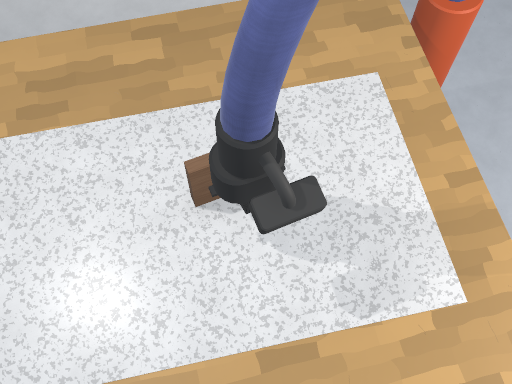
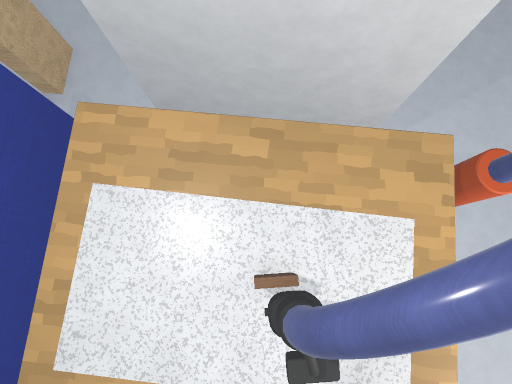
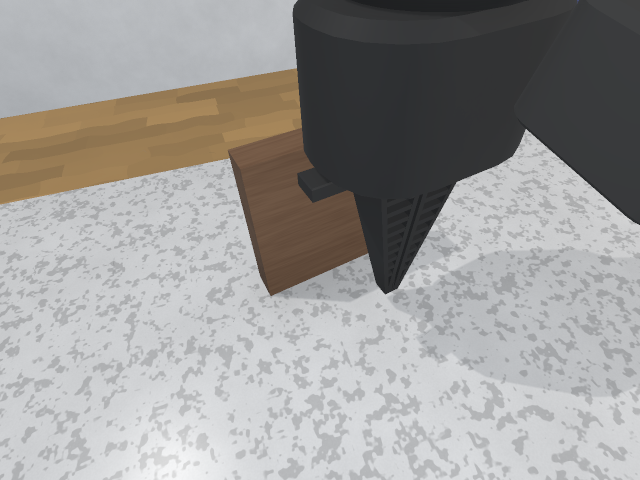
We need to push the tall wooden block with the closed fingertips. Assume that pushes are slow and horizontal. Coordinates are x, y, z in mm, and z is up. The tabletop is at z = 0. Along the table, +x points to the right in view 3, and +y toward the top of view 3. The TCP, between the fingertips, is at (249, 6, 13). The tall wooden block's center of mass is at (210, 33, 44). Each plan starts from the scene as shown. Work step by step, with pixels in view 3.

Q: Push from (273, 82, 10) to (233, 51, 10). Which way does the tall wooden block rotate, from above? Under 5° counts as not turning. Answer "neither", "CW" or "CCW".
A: Center of mass: (313, 210)
Path: (407, 198) to (353, 230)
The line of the push goes through the center of mass.
That leaves almost no lever to turn it.
Answer: neither

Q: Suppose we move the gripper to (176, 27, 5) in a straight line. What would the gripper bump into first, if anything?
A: Path of the gripper's tip: (386, 285) to (259, 268)
Height above the table: 13 mm to 5 mm
After 33 mm, a finger hits the tall wooden block at (309, 146).
Answer: The tall wooden block
